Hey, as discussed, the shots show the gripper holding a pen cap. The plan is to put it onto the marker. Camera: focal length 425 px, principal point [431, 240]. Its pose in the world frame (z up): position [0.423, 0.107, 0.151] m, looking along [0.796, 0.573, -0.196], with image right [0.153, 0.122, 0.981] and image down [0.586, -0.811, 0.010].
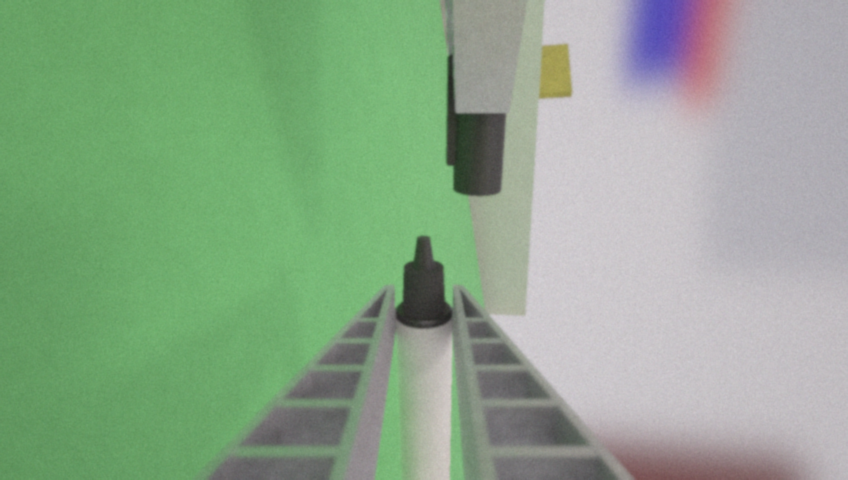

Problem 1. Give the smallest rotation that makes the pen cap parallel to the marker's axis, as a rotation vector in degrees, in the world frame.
[0, 0, -2]

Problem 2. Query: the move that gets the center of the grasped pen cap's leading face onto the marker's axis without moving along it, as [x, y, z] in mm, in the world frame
[-16.0, -21.2, -11.8]

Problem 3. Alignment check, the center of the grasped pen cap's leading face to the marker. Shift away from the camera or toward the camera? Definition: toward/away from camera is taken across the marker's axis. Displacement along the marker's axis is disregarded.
Toward

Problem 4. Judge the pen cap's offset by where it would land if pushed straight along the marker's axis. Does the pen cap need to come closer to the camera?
Yes.

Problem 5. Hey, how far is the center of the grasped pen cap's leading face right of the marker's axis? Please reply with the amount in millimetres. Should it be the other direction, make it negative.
15.4

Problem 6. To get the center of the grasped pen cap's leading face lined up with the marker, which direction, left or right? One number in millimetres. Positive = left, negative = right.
15.4

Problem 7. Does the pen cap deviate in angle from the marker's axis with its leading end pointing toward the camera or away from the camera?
Away

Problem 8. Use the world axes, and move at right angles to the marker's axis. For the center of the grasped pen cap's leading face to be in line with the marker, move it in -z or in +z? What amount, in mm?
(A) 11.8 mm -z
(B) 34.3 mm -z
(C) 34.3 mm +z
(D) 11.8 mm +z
A
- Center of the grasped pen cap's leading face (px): [476, 190]
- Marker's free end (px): [423, 237]
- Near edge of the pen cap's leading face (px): [478, 196]
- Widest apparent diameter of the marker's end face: 14 px
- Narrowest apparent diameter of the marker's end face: 4 px
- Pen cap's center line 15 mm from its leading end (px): [479, 142]
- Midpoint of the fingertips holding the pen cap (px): [478, 111]
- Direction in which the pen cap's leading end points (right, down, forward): [0.00, 0.93, 0.36]
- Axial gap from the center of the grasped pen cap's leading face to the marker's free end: 7.9 mm
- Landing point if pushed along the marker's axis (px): [476, 214]
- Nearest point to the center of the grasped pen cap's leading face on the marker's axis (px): [423, 209]
